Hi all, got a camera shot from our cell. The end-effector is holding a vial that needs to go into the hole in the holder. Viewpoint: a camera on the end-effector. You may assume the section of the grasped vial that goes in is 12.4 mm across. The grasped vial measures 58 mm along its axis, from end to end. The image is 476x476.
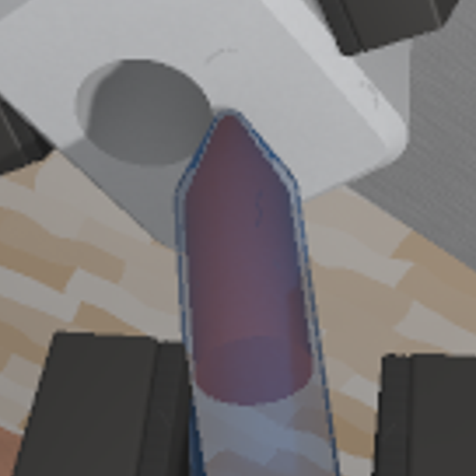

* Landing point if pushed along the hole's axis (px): x=229, y=117
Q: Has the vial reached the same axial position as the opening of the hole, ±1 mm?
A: Yes
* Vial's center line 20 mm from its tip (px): x=243, y=266
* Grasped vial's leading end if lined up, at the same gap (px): x=142, y=117
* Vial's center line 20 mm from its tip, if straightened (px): x=203, y=257
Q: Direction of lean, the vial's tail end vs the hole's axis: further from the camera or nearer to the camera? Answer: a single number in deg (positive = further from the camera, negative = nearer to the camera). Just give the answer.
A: 1
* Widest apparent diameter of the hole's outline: 140 px
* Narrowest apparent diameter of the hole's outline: 105 px
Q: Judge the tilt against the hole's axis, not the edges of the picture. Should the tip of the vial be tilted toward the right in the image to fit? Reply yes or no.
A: yes
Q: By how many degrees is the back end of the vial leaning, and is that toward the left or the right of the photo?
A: 11°, toward the right.
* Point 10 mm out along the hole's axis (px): x=126, y=178
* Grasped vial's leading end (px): x=228, y=119
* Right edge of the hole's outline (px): x=211, y=129
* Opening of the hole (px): x=143, y=114
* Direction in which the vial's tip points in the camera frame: [-0.13, -0.80, 0.59]
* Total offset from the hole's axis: 9 mm
